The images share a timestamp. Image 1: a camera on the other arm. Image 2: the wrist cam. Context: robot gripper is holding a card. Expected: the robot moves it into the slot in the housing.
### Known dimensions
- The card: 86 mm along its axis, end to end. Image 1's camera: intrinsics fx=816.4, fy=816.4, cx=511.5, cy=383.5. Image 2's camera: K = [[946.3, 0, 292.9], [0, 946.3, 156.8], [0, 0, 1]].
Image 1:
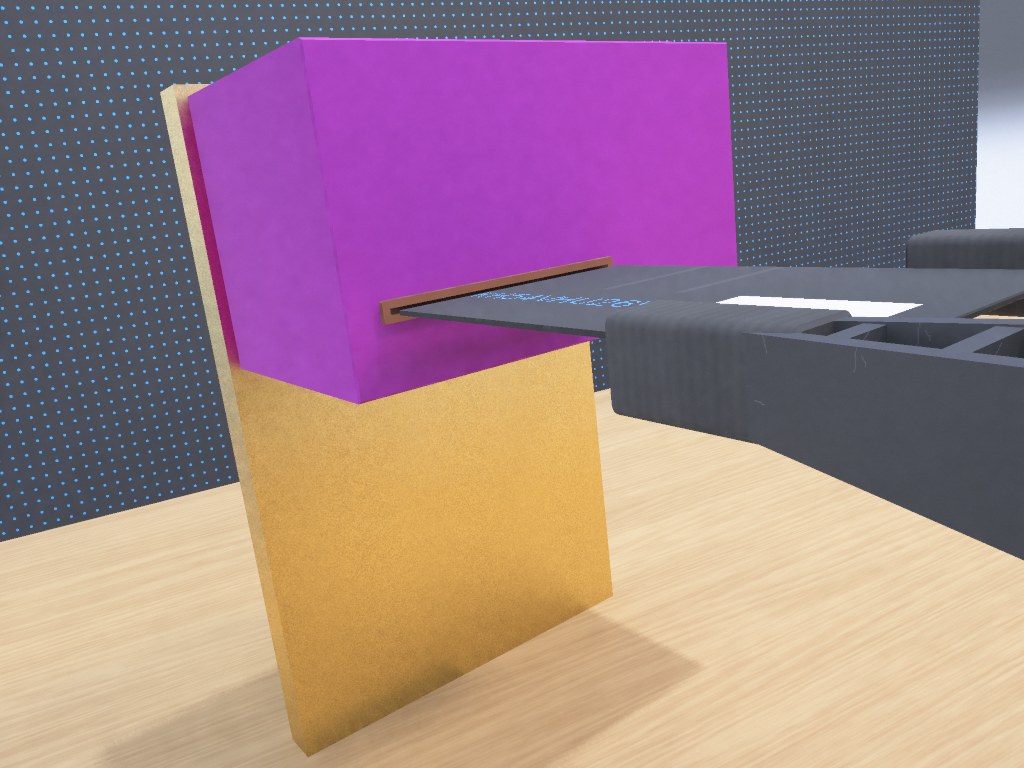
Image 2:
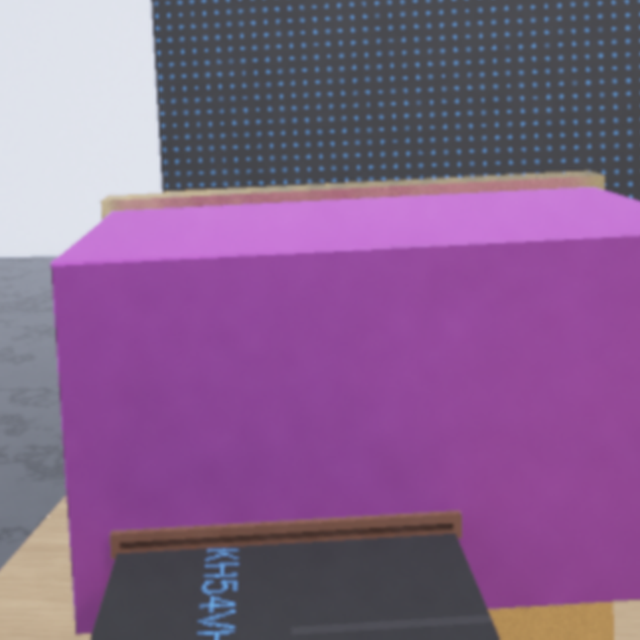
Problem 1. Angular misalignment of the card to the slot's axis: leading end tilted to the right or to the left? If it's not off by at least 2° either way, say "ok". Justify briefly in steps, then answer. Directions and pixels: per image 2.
Leading end at (287, 545)
20 mm back along its center line: (290, 615)
If it were straight, that would be at (290, 615)
The difference has a component of 0.2 px to the right
At about 7.24 px/mm, that's 0.2 / 7.24 = 0.0 mm
Its back end leans asin(0.0 / 20) = 0° that way
=> ok
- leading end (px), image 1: (518, 287)
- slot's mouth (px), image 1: (509, 287)
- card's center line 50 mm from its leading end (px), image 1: (726, 297)
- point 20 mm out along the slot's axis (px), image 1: (577, 290)
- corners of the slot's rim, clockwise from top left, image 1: (395, 307), (604, 264), (604, 270), (396, 314)
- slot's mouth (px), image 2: (287, 536)
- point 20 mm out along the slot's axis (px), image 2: (290, 603)
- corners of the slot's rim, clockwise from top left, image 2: (125, 542), (446, 523), (446, 530), (126, 549)
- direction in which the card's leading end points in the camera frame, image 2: [-0.03, -0.08, 1.00]
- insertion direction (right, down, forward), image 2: [-0.03, -0.08, 1.00]
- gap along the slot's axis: 3.0 mm
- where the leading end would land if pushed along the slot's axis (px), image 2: (286, 536)
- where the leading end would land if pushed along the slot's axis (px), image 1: (509, 287)

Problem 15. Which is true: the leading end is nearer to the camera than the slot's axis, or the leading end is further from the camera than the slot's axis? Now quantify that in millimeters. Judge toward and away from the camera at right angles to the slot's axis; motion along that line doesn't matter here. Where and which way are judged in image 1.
nearer, 0.1 mm
